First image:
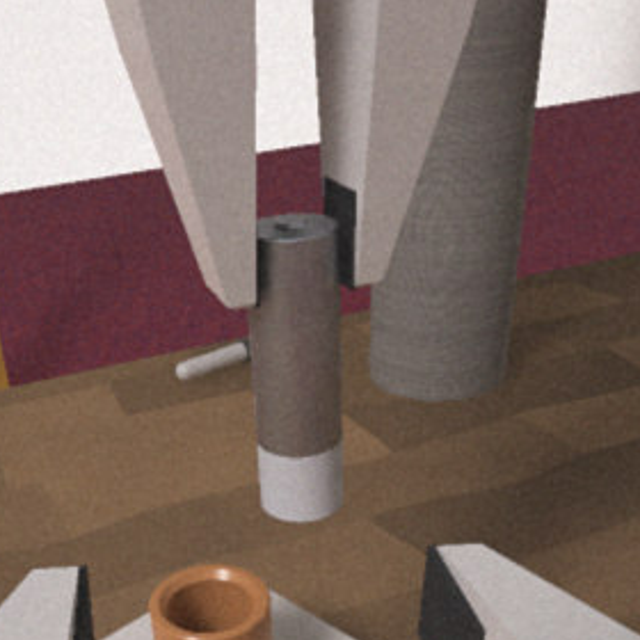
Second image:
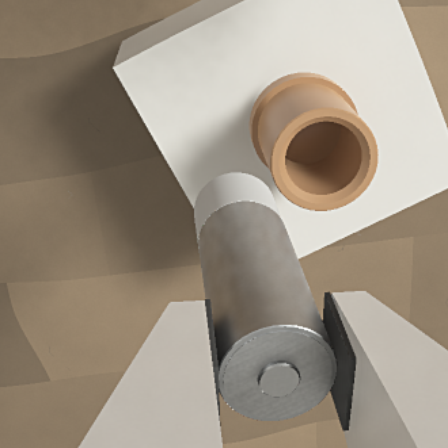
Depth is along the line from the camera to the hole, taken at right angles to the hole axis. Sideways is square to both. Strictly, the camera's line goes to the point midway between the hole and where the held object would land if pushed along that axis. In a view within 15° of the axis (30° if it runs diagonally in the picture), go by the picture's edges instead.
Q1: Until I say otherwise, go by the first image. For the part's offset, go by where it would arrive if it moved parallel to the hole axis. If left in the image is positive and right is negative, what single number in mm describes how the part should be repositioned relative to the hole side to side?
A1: +25.3 mm
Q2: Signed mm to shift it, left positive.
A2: 25.3 mm
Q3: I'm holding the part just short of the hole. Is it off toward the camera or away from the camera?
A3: It's off away from the camera.
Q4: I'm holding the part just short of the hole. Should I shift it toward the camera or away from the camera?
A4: I should shift it toward the camera.
